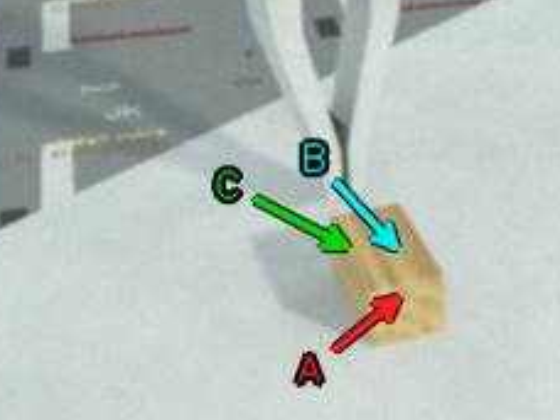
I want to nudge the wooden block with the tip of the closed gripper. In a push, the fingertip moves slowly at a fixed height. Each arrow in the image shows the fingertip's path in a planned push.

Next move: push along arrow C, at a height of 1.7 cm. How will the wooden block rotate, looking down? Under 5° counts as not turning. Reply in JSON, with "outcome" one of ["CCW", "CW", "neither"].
{"outcome": "neither"}

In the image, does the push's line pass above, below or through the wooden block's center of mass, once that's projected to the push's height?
Through it

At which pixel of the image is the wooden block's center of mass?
(385, 273)

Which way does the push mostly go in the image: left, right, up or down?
right

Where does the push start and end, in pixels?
From (256, 200) to (345, 246)
